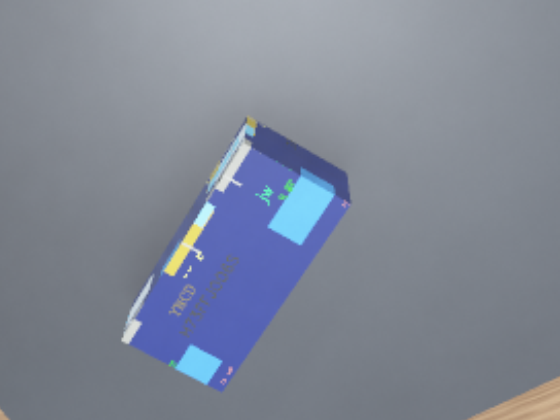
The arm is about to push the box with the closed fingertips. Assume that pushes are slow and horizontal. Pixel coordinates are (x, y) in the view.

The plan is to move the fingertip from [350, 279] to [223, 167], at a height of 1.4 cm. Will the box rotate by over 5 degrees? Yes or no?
Yes
